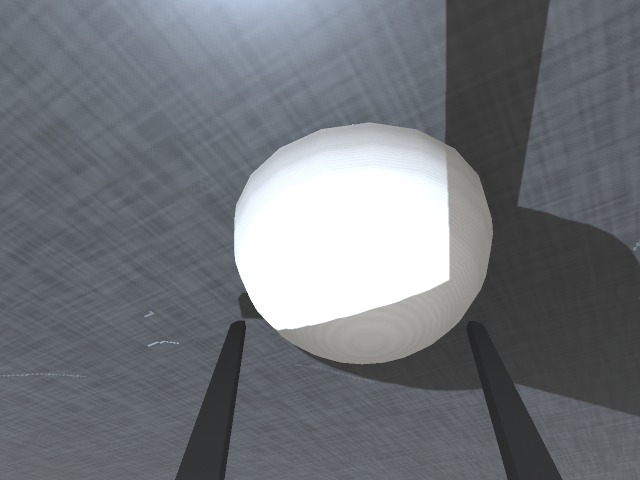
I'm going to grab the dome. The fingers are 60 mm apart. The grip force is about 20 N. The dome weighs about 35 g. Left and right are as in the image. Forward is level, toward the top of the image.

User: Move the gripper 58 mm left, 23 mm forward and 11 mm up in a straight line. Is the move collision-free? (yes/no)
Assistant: no
